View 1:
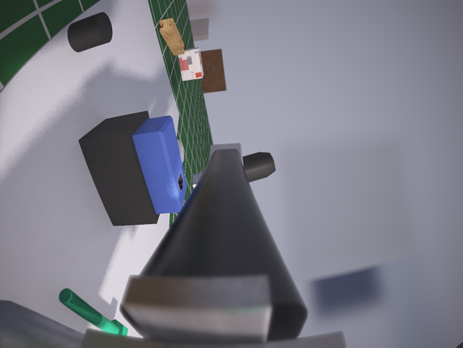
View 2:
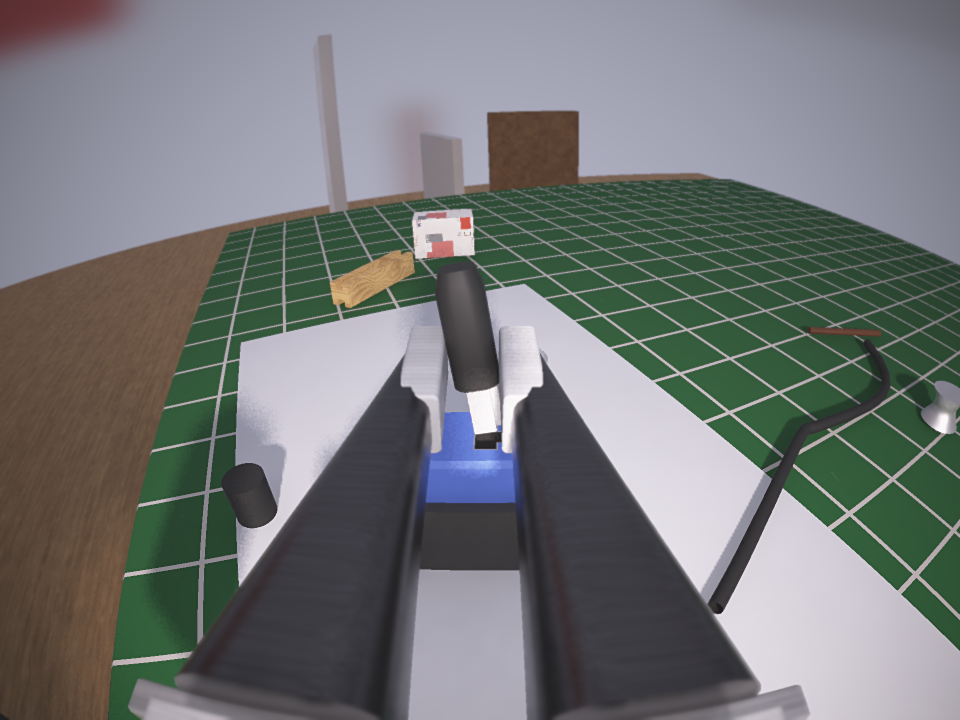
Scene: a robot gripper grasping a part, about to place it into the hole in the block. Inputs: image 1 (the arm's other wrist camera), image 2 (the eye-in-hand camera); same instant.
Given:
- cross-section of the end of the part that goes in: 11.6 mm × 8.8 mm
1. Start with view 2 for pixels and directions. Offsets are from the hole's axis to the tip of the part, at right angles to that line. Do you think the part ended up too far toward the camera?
Yes
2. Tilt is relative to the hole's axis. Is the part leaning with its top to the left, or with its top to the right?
Top to the left
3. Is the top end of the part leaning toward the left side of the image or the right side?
Left side
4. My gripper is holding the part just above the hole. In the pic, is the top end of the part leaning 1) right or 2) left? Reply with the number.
2
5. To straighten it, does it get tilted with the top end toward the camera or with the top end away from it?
Top toward
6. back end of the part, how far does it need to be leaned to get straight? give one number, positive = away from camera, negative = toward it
-7°
